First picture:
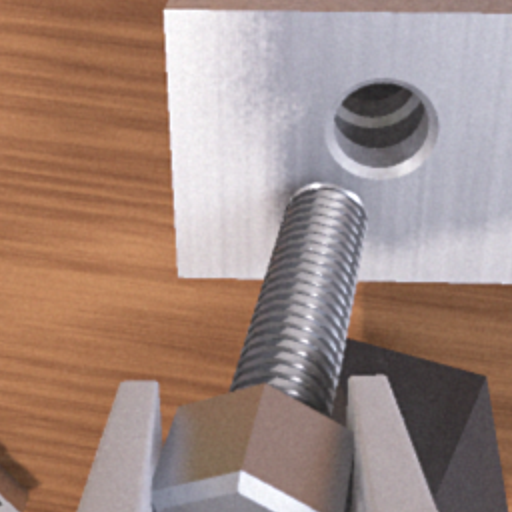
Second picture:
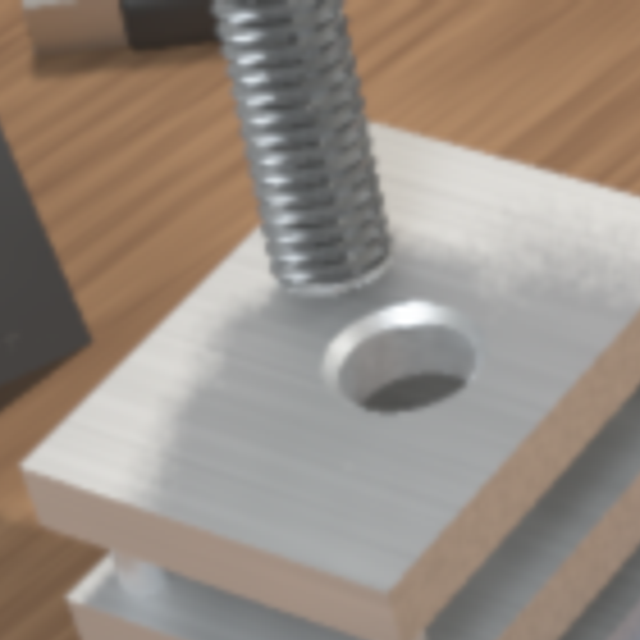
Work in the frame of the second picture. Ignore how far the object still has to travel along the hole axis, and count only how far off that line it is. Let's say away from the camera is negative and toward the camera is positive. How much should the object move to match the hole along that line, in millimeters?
+13.9 mm
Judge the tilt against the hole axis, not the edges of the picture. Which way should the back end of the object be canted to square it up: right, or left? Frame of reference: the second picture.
It should be canted left.
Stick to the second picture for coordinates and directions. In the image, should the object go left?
No
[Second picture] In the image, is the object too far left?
Yes
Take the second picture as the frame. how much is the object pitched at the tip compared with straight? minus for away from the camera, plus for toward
+11.3°
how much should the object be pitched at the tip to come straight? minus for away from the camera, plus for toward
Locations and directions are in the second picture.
-11.3°
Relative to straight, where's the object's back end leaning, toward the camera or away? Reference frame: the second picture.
It's leaning away from the camera.
